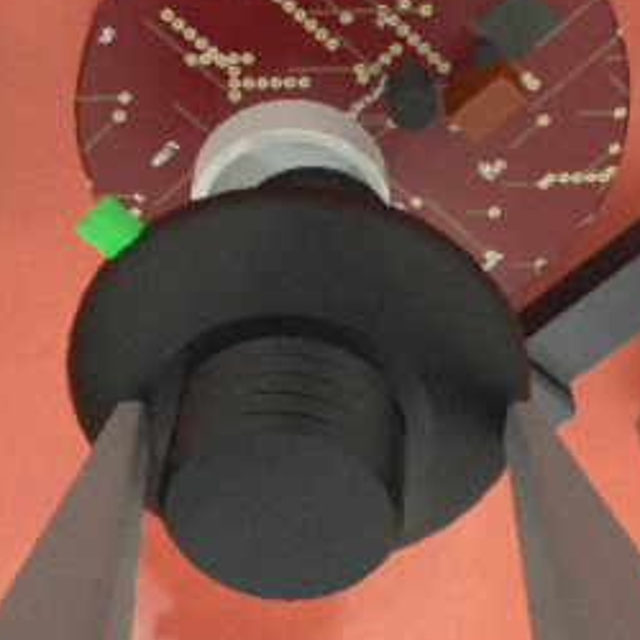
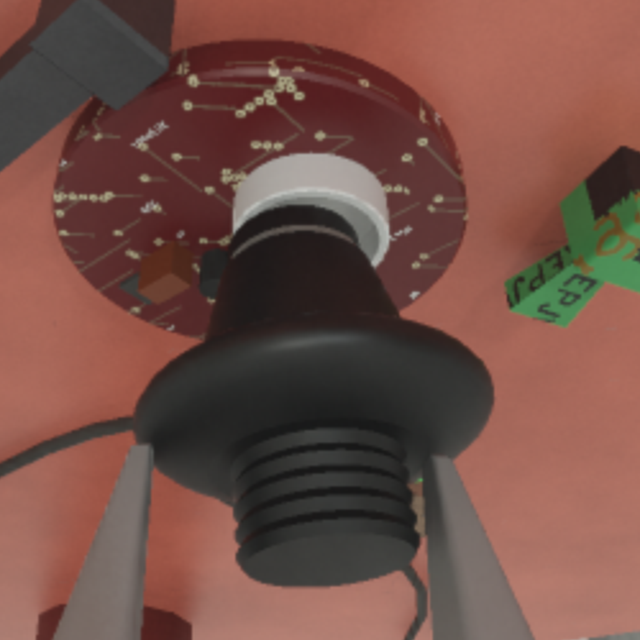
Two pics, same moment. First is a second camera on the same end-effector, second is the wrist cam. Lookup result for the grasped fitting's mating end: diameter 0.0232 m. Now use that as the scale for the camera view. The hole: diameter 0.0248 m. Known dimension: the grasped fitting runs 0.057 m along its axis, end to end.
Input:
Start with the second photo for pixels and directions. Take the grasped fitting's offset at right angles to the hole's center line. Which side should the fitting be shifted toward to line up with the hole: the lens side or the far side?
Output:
the far side
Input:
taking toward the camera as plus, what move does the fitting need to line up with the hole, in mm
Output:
-2.1 mm
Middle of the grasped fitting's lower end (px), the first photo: (315, 234)
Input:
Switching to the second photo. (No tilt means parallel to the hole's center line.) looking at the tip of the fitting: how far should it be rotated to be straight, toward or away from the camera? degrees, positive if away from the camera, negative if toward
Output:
+3°
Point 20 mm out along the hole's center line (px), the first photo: (292, 302)
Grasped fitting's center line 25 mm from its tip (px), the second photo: (306, 367)
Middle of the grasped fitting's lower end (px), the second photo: (292, 245)
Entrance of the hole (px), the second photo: (310, 244)
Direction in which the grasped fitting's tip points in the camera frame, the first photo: [0.10, -0.54, 0.83]
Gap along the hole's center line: 1.9 mm
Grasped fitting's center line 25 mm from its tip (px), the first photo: (301, 340)
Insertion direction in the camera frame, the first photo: [0.00, -0.58, 0.82]
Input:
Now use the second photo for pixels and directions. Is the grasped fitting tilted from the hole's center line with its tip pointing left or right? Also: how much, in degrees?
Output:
5° left
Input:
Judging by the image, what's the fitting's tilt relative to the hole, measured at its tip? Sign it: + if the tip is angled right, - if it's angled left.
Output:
-5°
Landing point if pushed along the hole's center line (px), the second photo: (292, 237)
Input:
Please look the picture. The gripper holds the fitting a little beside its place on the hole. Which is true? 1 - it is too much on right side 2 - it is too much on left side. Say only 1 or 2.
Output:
2
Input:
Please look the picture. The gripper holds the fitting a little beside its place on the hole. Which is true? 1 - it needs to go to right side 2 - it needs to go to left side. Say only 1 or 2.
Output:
1
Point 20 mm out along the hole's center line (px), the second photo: (311, 336)
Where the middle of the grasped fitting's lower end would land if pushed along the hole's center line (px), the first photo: (314, 226)
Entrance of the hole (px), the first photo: (290, 217)
